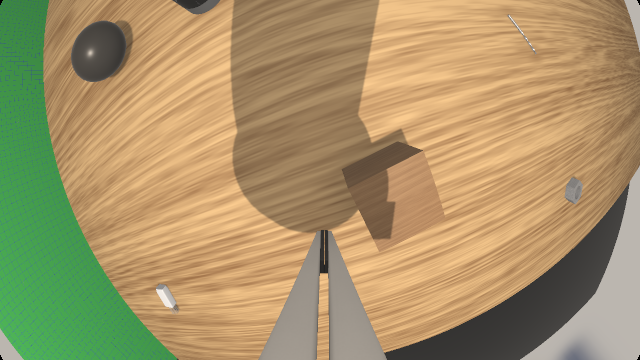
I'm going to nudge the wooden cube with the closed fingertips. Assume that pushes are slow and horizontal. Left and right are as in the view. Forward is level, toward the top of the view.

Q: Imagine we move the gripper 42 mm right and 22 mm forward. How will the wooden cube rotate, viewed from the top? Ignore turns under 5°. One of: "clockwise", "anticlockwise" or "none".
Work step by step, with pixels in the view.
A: The push goes from (324, 236) to (386, 206).
In the view, it goes mostly right.
The center of mass is at (390, 192). Projected to the push's height, it's at (398, 201).
The push's line passes through the center of mass.
Pushing right, through the center of mass, slides it with almost no turn.
Answer: none

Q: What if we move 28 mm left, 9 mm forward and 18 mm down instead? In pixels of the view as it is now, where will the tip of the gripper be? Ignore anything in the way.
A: (287, 213)

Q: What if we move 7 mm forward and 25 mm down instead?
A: (324, 213)
